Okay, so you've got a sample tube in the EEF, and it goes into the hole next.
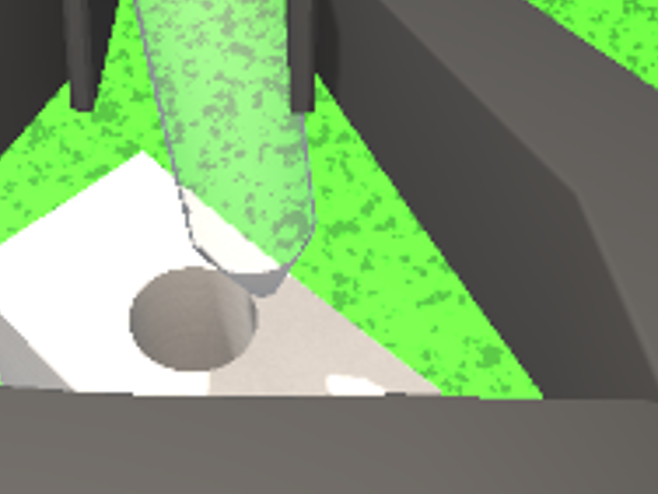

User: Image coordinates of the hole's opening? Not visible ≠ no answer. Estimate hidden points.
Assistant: (192, 318)
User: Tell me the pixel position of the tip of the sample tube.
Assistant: (263, 285)
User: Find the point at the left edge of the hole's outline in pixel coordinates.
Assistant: (128, 318)
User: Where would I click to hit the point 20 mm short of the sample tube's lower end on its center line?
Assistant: (246, 193)
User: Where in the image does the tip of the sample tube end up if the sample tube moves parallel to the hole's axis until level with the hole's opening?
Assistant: (263, 316)
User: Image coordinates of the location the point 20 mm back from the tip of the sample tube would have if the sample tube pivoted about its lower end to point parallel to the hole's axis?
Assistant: (263, 197)
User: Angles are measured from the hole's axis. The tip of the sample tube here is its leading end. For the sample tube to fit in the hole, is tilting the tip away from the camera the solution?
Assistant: Yes
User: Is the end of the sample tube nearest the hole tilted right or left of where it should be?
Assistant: right
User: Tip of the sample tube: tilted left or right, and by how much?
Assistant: Right by 6°
